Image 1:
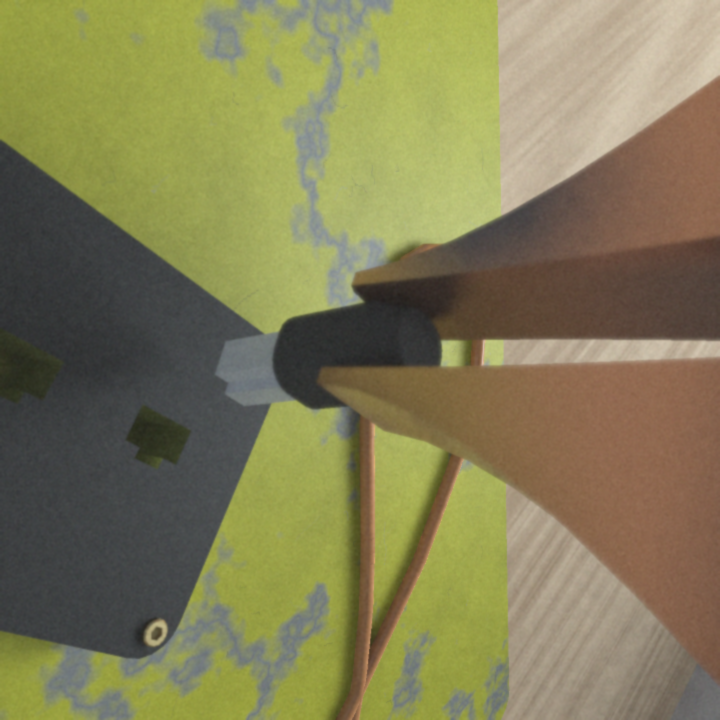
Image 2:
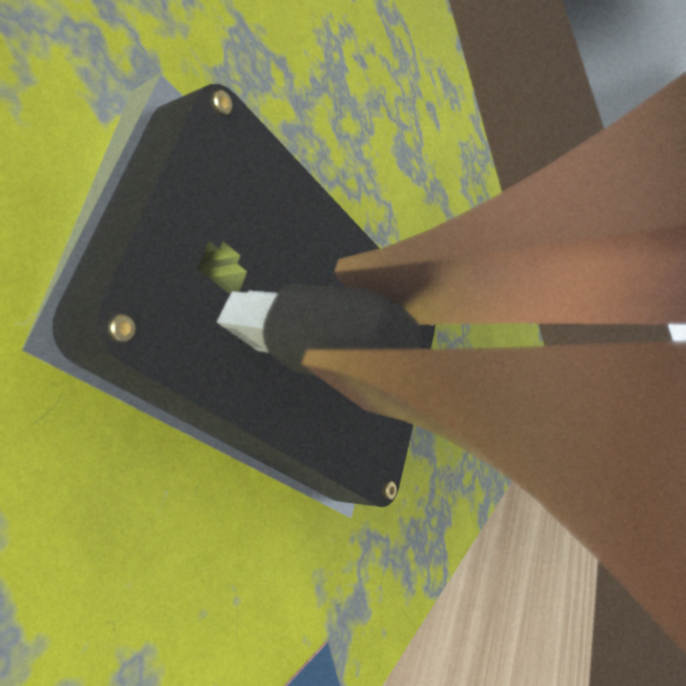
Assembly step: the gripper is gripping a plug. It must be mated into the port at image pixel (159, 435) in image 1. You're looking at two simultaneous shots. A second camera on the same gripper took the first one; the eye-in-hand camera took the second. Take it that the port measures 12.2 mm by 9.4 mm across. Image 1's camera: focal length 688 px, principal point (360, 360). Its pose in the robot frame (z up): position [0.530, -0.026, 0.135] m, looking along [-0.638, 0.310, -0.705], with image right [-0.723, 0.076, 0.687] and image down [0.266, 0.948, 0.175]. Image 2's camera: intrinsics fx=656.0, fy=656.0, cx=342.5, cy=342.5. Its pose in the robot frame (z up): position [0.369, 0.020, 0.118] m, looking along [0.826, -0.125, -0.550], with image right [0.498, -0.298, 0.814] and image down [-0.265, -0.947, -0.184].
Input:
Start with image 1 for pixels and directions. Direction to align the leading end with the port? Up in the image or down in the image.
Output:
Down
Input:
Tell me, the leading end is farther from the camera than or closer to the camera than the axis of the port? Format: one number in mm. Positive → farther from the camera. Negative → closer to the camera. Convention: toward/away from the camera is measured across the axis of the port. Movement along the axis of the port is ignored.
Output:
5.5
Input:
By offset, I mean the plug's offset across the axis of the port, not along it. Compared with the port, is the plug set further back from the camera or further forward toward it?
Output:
Further back
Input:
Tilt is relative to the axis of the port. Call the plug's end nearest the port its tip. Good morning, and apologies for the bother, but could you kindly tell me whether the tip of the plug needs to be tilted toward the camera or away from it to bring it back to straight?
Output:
Away
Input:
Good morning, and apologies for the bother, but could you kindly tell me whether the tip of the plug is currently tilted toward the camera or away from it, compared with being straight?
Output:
Toward
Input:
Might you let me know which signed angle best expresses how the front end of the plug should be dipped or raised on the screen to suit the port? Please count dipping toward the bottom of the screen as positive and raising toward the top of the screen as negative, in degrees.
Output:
-9°
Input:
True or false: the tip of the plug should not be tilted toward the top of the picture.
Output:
False
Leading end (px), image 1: (242, 372)
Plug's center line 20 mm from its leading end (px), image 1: (326, 360)
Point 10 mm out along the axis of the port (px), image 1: (190, 441)
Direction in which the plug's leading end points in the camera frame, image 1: [-0.80, 0.11, 0.59]
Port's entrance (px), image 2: (222, 270)
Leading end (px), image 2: (244, 321)
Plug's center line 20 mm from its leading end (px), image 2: (315, 331)
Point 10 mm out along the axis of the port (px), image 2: (255, 264)
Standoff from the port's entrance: 14.3 mm
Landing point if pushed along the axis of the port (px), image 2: (196, 326)
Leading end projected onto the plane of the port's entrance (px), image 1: (195, 368)
